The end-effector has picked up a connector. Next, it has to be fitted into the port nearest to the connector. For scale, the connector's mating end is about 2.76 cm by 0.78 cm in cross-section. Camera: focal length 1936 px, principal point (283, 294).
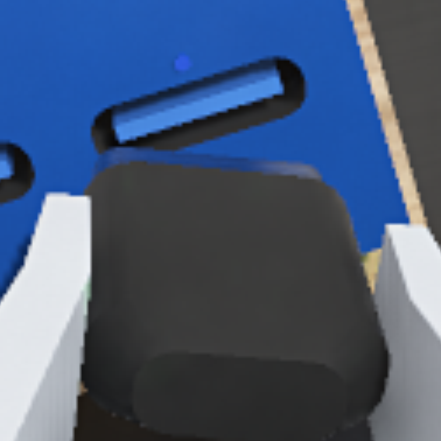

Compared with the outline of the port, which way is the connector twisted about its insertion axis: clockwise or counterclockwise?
It's twisted clockwise.
